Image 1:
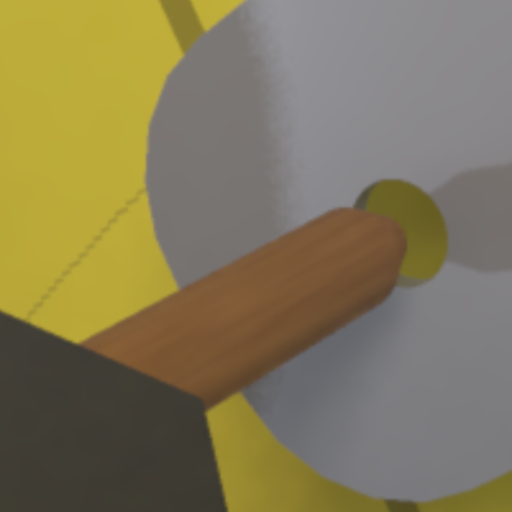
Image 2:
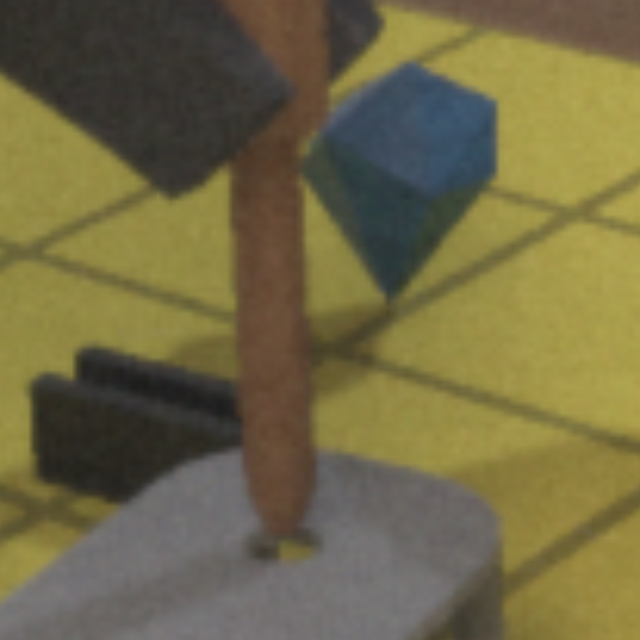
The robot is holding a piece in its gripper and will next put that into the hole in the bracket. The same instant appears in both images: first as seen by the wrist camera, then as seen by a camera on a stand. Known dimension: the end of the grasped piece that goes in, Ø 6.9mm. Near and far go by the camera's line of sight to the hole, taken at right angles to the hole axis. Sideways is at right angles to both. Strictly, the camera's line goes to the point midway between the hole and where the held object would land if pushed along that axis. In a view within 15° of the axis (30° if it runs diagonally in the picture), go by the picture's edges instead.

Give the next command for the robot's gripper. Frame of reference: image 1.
It's lined up and straight, so guide it straight in.
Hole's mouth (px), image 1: (398, 233)
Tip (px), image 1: (385, 240)
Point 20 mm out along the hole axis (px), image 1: (227, 329)
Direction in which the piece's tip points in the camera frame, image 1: [0.55, -0.38, 0.74]
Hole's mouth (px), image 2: (283, 544)
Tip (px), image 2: (282, 527)
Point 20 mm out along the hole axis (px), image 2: (273, 345)
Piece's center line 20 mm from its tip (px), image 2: (272, 327)
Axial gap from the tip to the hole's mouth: 2 mm
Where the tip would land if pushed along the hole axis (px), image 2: (283, 544)
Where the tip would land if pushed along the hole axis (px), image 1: (398, 232)
